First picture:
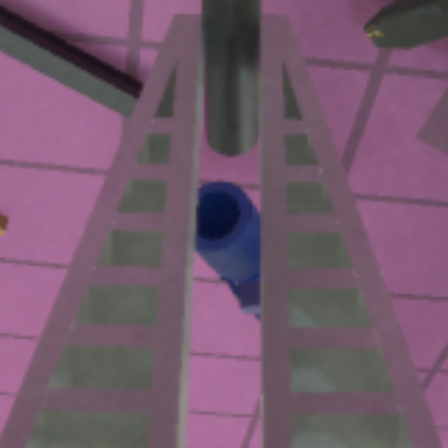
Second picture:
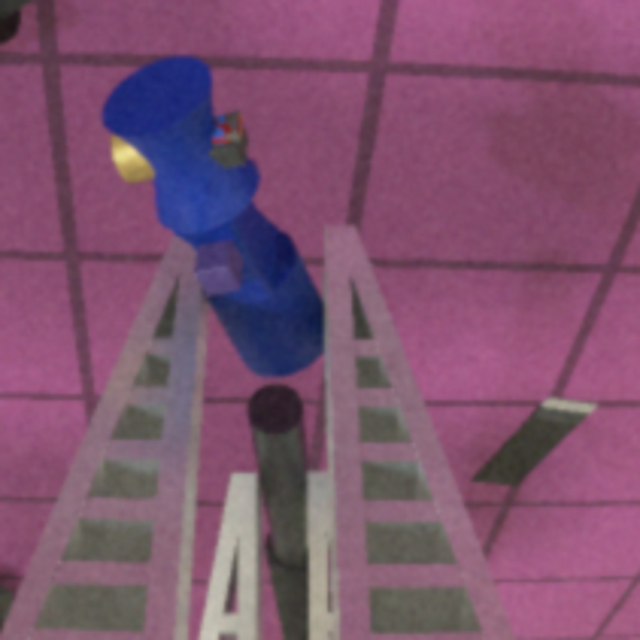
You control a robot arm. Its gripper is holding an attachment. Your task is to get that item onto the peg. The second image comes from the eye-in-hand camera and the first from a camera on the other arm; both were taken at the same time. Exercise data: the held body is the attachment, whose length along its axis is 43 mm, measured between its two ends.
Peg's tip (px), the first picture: (231, 135)
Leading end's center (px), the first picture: (214, 215)
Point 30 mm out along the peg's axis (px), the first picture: (232, 239)
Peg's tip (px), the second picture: (275, 408)
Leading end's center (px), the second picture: (287, 339)
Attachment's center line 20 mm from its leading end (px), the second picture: (231, 237)
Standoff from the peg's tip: 0.0215 m
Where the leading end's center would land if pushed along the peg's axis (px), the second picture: (295, 412)
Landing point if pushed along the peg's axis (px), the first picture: (212, 138)

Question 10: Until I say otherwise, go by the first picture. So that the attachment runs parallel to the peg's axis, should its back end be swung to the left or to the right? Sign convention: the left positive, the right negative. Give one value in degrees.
+17

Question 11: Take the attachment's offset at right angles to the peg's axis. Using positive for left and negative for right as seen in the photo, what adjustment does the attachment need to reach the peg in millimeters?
-3.0 mm

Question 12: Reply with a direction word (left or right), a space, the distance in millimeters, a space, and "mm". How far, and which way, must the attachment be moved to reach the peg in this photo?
right 3.0 mm

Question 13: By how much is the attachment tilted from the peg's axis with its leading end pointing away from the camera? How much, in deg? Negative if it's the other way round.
-11

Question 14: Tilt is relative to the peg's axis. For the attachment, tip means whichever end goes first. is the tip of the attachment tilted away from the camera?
no

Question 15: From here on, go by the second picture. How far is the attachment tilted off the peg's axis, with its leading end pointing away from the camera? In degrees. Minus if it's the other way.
-13
